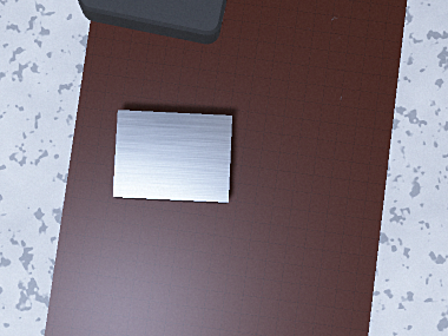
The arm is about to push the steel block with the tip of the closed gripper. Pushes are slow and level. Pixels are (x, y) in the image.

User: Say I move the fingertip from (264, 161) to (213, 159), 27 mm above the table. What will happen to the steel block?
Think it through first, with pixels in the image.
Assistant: In the image, it goes mostly left.
The center of mass is at (172, 158).
The push's line passes through the center of mass.
Pushing left, through the center of mass, slides it with almost no turn.
Answer: It slides along with almost no turn.
